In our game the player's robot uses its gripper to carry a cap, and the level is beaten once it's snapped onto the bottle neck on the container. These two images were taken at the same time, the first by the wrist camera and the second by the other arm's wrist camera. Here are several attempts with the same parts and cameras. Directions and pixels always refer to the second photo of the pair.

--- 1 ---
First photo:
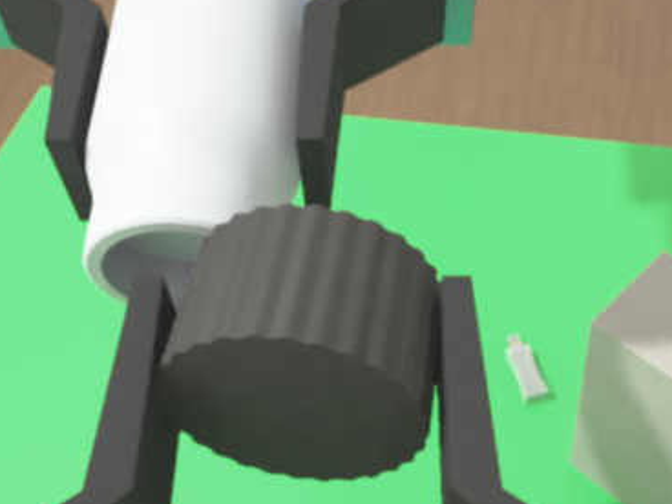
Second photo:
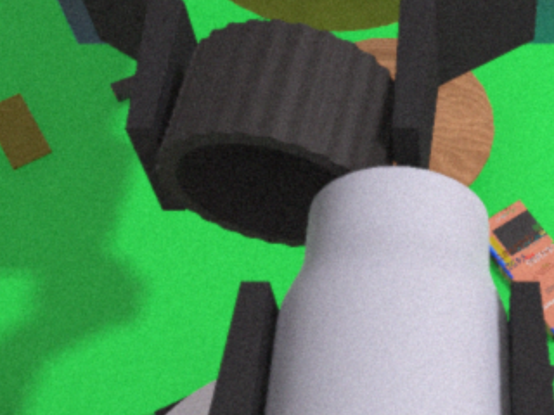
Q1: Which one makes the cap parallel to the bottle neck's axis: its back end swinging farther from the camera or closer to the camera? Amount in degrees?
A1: farther, 8°

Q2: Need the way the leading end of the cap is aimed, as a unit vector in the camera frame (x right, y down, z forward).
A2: [-0.14, 0.87, -0.47]

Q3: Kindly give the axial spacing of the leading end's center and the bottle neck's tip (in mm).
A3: 3 mm

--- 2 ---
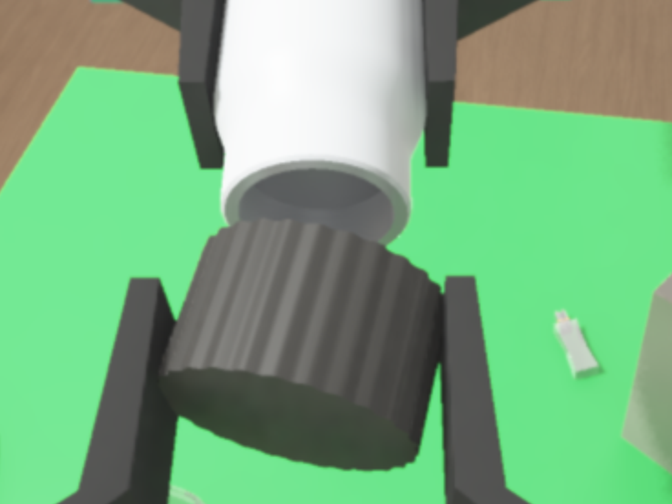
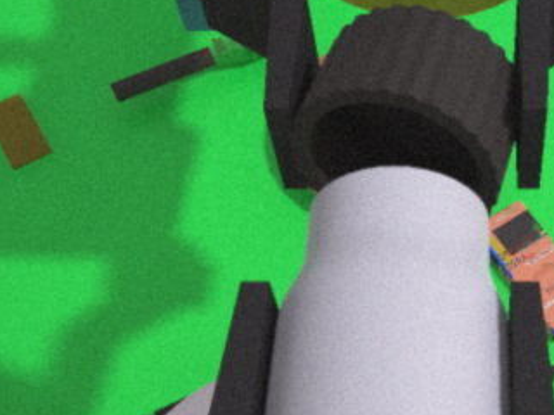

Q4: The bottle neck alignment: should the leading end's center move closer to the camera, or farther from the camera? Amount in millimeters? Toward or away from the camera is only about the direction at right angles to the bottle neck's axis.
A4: closer, 2 mm

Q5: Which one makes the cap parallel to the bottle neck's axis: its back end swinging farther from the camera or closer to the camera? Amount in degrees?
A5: closer, 3°

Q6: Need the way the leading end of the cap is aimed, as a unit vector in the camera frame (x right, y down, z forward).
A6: [-0.23, 0.75, -0.62]

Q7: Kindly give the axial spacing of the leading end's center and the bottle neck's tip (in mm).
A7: 11 mm

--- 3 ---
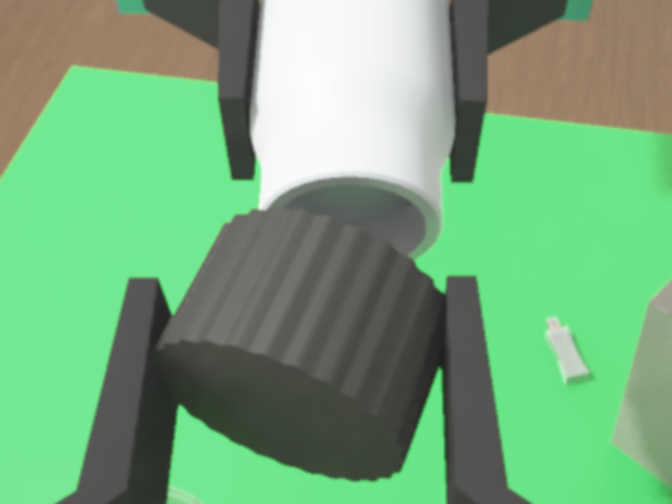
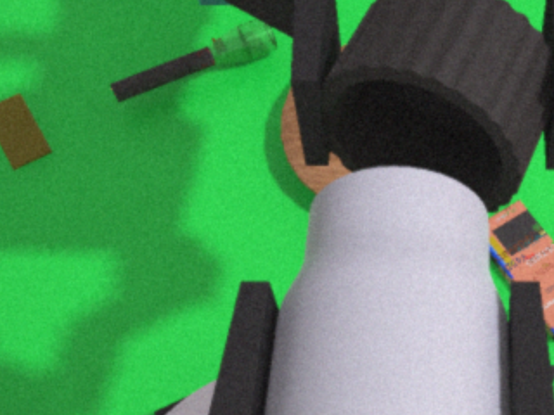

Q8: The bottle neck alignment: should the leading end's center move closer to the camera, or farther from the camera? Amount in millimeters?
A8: farther, 3 mm

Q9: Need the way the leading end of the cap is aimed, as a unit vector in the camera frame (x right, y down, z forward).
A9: [-0.34, 0.77, -0.54]

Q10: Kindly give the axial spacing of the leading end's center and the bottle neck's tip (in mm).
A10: 12 mm

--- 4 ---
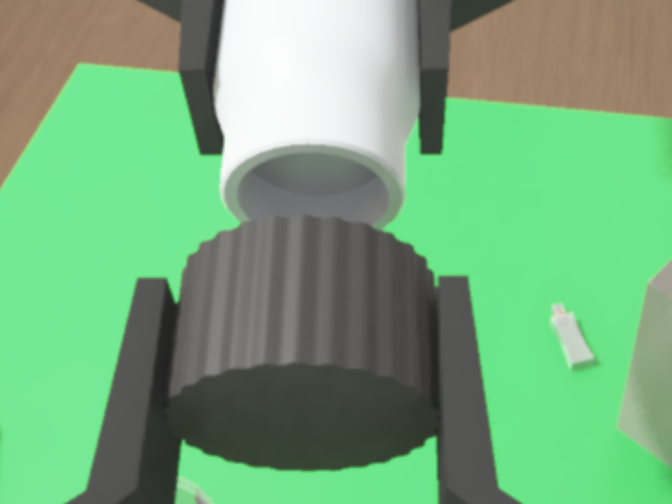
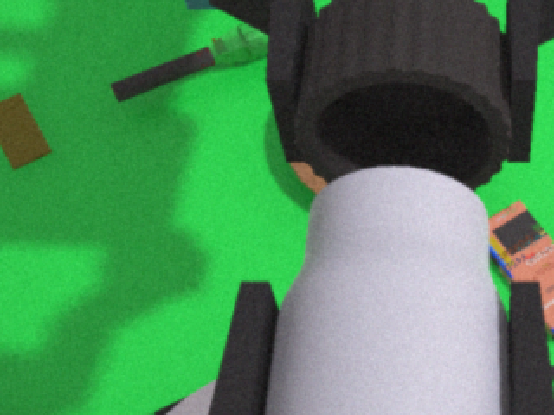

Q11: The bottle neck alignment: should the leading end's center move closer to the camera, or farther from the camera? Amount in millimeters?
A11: 0 mm

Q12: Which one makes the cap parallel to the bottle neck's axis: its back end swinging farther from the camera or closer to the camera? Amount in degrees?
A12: 0°

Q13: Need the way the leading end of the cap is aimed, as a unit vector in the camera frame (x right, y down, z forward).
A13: [0.00, 0.82, -0.57]

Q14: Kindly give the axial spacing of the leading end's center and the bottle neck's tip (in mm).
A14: 15 mm

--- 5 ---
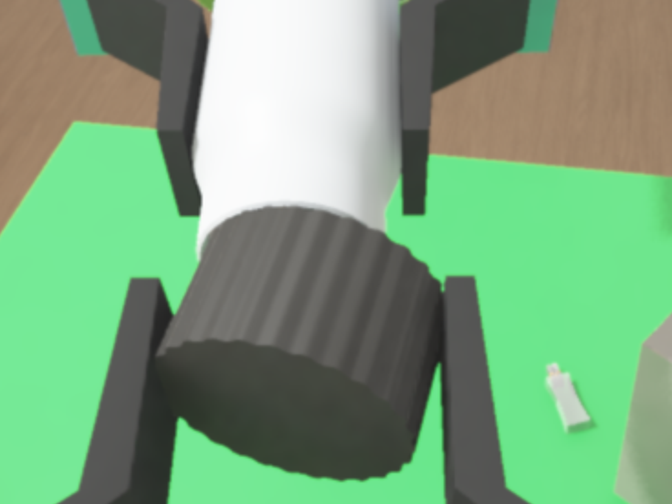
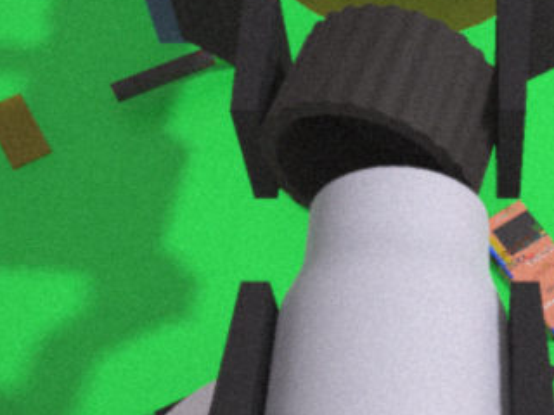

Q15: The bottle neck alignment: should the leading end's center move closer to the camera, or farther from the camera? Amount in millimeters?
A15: farther, 2 mm

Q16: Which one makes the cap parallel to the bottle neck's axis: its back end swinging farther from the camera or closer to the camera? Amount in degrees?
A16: farther, 2°

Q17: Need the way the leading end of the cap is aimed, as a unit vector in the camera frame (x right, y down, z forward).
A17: [-0.26, 0.80, -0.54]

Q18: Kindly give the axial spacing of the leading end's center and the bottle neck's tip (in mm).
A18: 6 mm

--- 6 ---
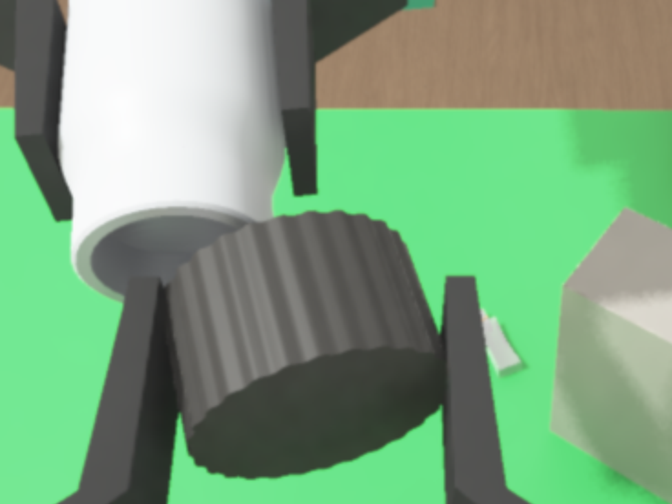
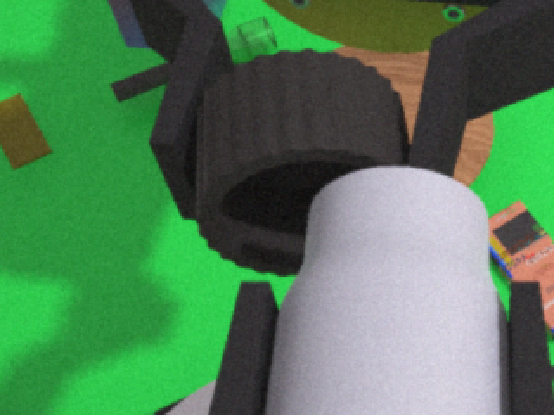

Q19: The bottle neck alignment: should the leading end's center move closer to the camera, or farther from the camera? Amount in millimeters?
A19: closer, 7 mm

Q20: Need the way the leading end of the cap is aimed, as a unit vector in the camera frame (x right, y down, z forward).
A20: [0.16, 0.81, -0.56]

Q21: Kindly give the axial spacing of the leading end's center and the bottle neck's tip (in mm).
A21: 3 mm
